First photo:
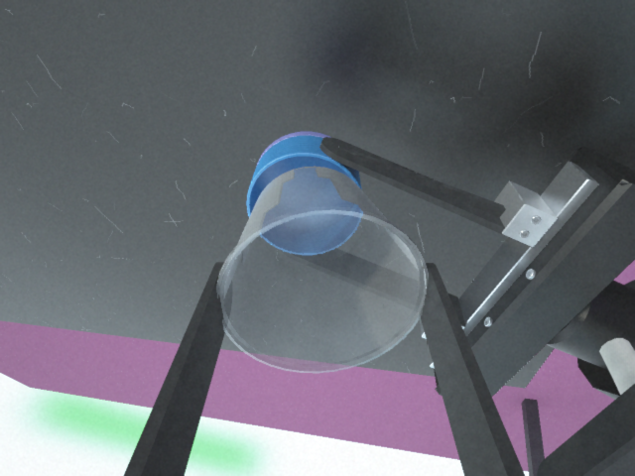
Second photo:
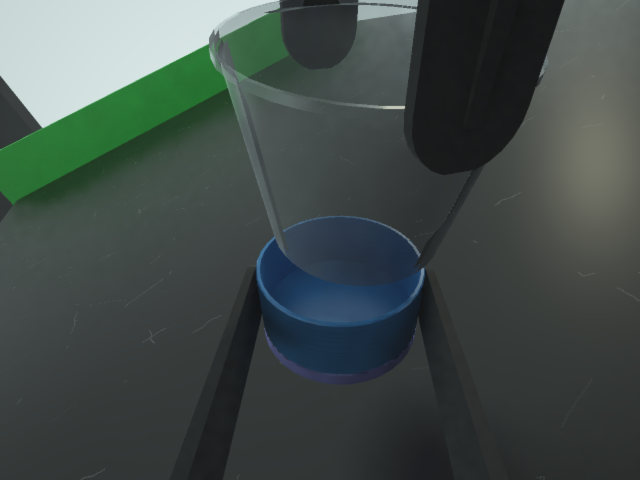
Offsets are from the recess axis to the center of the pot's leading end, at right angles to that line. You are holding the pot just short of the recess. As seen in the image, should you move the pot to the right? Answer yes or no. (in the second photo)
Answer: No
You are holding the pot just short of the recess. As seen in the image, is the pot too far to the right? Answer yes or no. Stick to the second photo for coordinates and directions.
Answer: Yes
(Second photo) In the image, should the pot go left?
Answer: Yes
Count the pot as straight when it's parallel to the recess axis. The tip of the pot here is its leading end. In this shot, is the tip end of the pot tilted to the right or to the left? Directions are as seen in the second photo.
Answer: It's tilted to the left.
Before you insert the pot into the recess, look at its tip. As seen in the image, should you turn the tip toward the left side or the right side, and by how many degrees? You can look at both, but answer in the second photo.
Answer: The right side, 2.7 degrees
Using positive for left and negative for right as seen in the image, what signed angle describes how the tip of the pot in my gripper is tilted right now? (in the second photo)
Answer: 2.7°
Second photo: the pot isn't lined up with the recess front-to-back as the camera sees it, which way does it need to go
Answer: back, away from the camera
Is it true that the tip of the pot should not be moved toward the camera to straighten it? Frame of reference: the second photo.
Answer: No
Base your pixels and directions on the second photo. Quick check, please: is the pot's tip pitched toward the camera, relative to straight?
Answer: No
